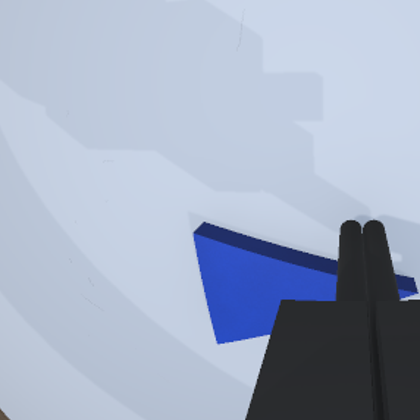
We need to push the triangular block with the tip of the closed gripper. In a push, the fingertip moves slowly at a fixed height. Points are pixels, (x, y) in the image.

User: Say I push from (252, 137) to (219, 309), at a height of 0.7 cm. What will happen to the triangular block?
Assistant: It slides, and turns counterclockwise by about 50° (seen from above).
